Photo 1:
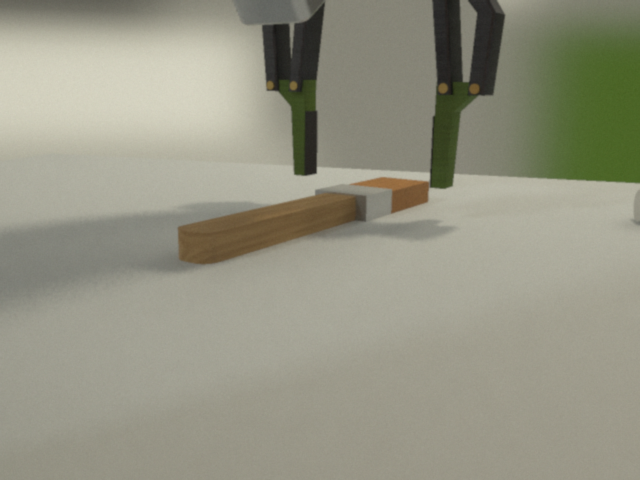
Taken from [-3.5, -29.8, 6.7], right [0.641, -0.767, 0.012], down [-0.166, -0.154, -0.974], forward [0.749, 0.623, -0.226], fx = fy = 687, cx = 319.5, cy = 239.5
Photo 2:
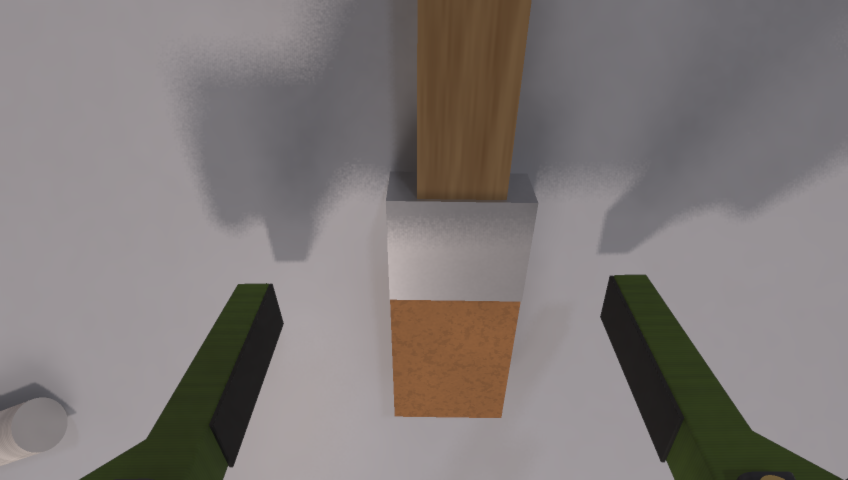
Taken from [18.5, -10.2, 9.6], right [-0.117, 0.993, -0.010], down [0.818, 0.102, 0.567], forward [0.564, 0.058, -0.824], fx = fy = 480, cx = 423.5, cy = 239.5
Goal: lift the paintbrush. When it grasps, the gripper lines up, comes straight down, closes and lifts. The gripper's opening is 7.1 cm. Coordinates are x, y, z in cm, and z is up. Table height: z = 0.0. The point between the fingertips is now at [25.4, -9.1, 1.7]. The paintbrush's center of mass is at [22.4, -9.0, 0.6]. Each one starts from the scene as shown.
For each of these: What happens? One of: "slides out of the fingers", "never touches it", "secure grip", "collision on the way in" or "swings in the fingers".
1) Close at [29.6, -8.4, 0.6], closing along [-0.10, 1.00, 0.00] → secure grip
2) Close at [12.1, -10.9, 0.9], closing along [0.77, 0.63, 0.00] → collision on the way in
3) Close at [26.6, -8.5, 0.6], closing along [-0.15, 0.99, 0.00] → secure grip
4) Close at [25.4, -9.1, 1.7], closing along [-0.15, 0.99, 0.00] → never touches it
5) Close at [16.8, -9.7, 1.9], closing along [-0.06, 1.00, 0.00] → never touches it
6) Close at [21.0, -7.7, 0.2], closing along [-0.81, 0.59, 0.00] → collision on the way in
